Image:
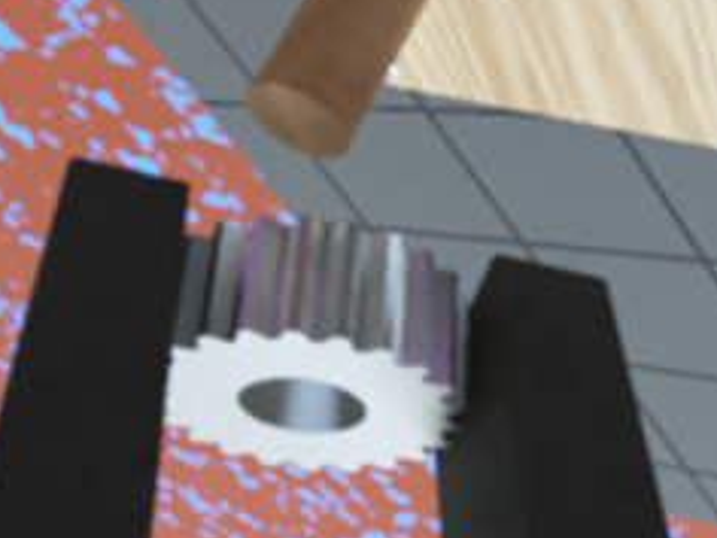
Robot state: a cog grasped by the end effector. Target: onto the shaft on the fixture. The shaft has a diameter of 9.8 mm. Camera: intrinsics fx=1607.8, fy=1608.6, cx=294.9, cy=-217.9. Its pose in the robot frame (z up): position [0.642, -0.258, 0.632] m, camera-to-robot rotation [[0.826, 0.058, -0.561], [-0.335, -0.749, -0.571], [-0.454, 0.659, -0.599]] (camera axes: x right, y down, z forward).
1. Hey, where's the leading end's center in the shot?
(313, 293)
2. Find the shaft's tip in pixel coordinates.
(296, 121)
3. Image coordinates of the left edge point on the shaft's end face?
(246, 92)
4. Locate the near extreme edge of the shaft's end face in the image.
(308, 97)
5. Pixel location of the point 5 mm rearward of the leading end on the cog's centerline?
(307, 352)
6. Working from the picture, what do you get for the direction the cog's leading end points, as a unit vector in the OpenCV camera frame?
[0.11, -0.71, 0.69]
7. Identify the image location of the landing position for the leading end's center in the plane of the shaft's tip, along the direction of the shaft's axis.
(370, 186)
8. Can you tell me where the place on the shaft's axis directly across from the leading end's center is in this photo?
(235, 227)
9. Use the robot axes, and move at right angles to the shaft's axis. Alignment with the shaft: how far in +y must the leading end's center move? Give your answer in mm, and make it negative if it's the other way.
7
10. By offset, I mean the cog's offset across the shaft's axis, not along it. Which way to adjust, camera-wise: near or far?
Near.
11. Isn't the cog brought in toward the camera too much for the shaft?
No
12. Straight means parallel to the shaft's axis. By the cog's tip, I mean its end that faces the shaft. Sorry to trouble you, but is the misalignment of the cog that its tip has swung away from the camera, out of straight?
Yes
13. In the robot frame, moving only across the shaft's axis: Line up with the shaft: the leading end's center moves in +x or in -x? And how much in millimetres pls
5 mm -x
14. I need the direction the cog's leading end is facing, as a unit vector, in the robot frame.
[-0.34, 0.11, -0.93]
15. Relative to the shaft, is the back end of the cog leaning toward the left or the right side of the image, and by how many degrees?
Toward the right side, 20 degrees
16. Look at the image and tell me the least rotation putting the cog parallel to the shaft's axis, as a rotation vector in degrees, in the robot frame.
[-6, -20, 0]
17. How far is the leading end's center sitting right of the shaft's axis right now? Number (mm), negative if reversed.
8
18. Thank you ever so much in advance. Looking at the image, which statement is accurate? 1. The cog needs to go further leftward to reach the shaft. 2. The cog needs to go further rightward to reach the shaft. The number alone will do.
1
